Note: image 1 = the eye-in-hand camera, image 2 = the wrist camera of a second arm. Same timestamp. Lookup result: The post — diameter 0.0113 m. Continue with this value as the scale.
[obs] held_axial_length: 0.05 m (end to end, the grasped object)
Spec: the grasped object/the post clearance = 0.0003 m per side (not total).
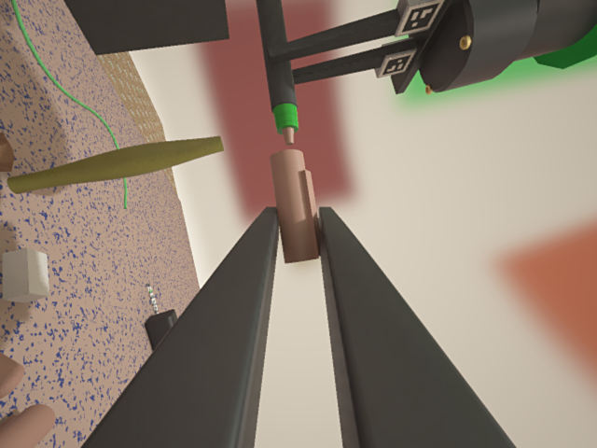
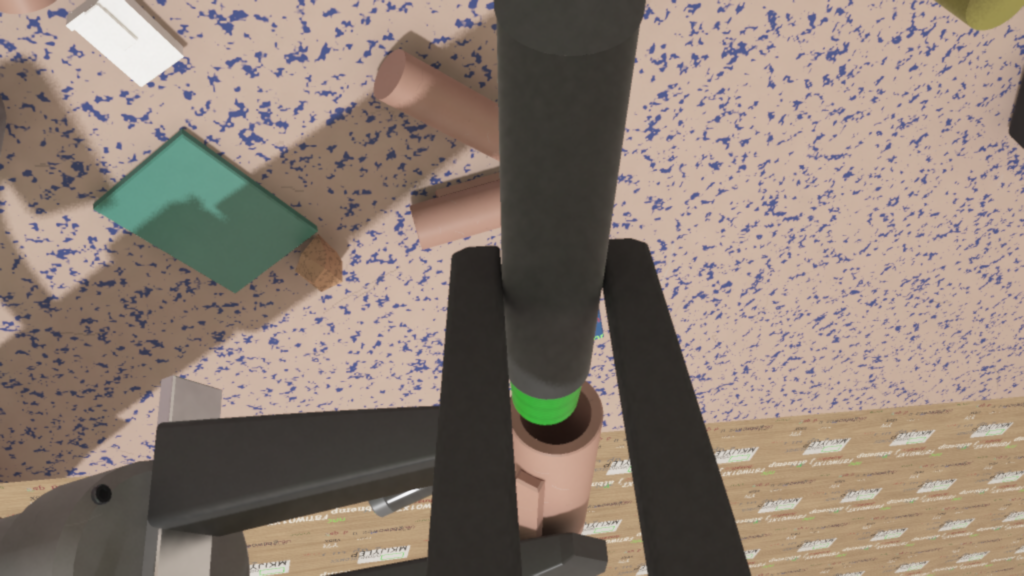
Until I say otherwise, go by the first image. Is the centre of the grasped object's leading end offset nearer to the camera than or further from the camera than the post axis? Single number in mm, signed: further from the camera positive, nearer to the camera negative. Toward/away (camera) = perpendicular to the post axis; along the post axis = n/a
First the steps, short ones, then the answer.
The first image: leading end at x=286, y=155, post at x=289, y=144
The second image: leading end at x=555, y=411, post at x=543, y=413
Let g be the gap along the axis, d the offset away from the first image's camera, and s the offset to the right in the first image
s ≈ -2.5 mm
In the first image it looks 5.0 mm out along the axis: 0.93 g + 0.38 d = 5.0
In the second image it looks 1.9 mm across the axis (right is positive): 0.99 d + 0.13 s = 1.9
Solving: g = 4.5 mm, d = 2.2 mm
So: 2.2
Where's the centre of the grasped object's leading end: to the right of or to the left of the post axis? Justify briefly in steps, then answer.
Leading end at x=286, y=155, post at x=289, y=144
Gap along the axis ≈ 4.5 mm
Pushed straight on, it lands at x=284, y=146
Its miss has a component of 5.3 px to the left
Scale that way ≈ 2.13 px/mm
Offset = 5.3 / 2.13 = 2.5 mm
So: left
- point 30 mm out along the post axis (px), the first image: x=299, y=206
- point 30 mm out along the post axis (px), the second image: x=539, y=484
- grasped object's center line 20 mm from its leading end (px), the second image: x=551, y=459
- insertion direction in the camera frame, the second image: [-0.01, -0.55, -0.83]
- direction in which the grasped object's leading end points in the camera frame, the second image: [-0.01, -0.56, -0.83]
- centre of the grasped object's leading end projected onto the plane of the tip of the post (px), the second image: x=556, y=399
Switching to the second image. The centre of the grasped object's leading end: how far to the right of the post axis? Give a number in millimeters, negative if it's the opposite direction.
1.8
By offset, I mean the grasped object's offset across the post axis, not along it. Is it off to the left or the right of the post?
right
